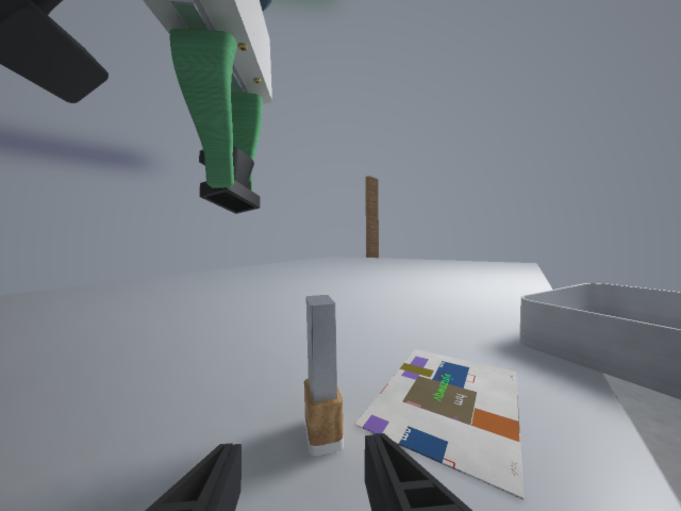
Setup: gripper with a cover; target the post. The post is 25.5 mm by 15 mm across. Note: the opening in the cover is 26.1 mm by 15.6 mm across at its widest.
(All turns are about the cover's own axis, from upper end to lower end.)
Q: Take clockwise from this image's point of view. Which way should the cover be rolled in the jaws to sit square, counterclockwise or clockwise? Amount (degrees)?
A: 23° clockwise
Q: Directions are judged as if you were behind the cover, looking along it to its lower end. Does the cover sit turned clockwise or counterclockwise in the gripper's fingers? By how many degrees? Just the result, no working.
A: 23° clockwise
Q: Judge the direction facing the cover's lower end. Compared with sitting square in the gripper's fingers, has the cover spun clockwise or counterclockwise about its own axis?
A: Counterclockwise
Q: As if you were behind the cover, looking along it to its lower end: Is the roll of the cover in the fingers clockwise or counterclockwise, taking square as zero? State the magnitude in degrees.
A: 23° clockwise
